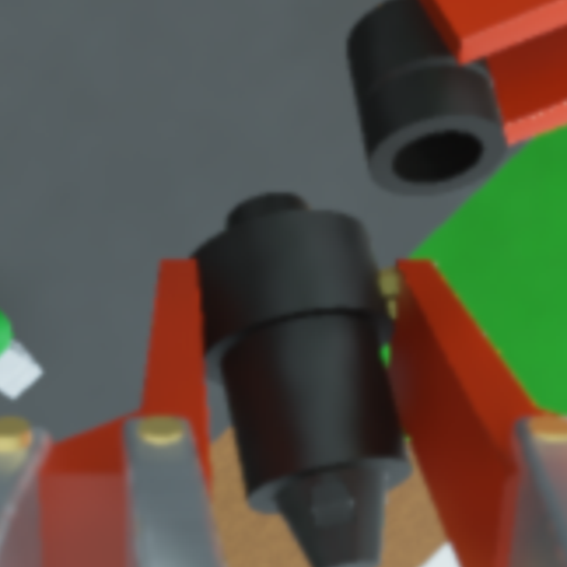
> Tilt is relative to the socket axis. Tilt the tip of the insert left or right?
Right
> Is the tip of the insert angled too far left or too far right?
Too far left
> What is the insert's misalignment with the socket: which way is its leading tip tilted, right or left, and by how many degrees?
Left, 4 degrees
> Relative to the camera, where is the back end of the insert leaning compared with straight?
Away from the camera
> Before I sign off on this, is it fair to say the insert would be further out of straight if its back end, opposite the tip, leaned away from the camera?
Yes
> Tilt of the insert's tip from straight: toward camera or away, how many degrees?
Toward, 4°
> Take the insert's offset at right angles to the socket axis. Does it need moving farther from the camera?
No.
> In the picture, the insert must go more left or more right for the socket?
More right
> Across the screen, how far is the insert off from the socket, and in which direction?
26 mm to the left
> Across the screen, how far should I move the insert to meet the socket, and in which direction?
26 mm to the right
